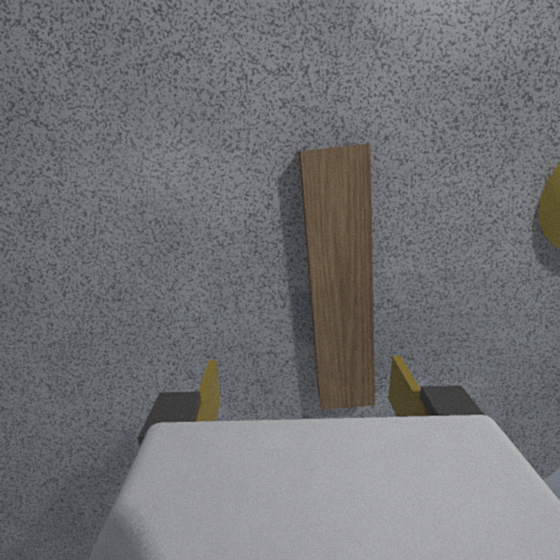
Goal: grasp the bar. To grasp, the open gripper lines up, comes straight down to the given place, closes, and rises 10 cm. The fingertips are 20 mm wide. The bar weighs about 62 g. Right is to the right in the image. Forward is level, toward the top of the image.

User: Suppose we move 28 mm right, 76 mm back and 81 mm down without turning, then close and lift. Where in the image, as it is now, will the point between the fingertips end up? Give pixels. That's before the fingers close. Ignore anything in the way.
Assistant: [332, 401]

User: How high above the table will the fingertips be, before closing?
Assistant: 5 mm

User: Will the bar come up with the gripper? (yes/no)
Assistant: yes
